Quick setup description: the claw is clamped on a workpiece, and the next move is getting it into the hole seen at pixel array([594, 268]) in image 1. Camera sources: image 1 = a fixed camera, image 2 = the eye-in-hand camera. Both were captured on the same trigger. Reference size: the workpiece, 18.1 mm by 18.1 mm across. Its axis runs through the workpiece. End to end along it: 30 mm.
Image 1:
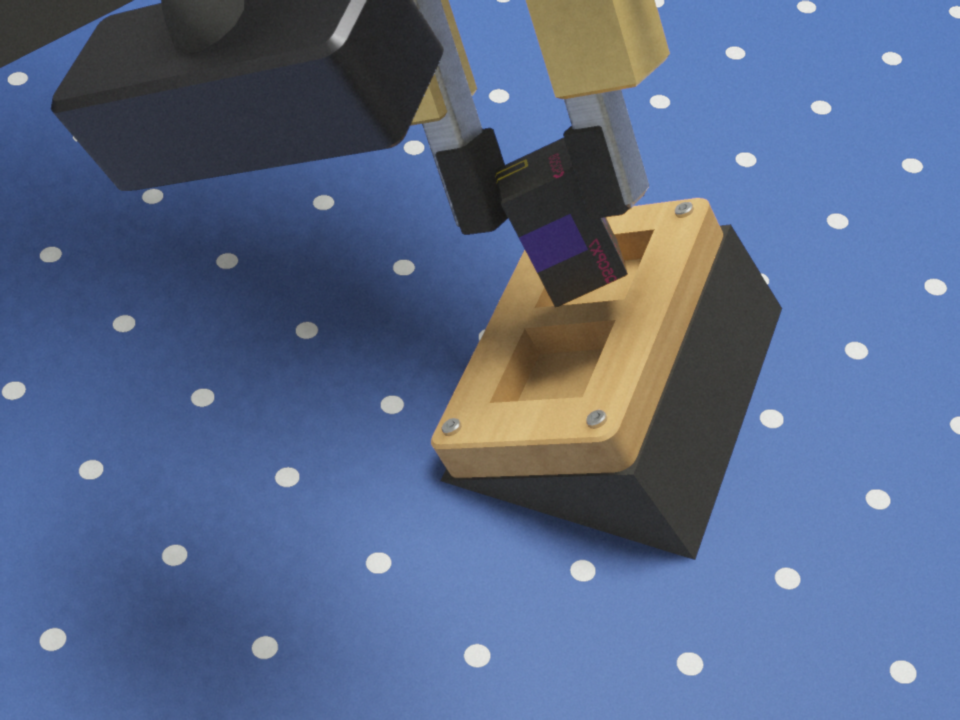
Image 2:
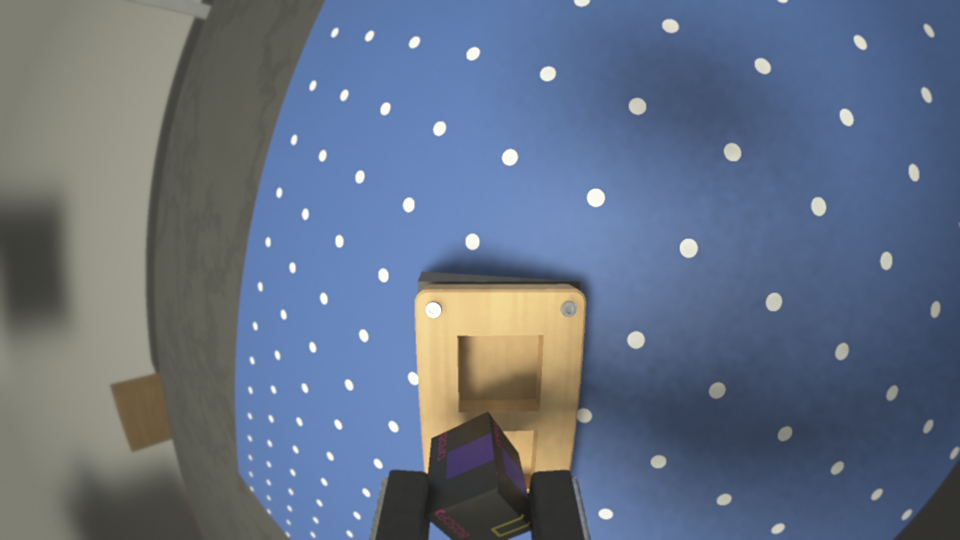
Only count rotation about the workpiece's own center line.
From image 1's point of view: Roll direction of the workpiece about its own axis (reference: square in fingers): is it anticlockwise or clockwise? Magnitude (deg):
anticlockwise, 30°
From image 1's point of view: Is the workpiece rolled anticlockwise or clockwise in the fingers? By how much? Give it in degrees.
anticlockwise, 30°
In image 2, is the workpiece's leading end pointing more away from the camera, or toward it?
away
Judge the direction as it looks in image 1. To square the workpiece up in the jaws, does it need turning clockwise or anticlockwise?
clockwise
